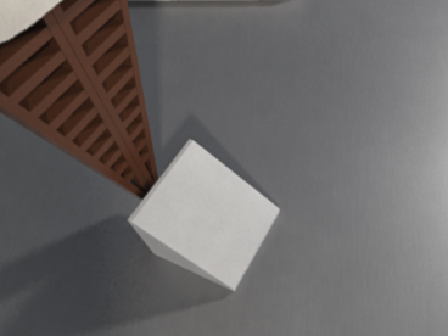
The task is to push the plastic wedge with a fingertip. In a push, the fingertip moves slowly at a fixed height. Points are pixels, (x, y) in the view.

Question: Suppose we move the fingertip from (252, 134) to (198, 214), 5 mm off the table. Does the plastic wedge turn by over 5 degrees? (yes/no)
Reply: yes
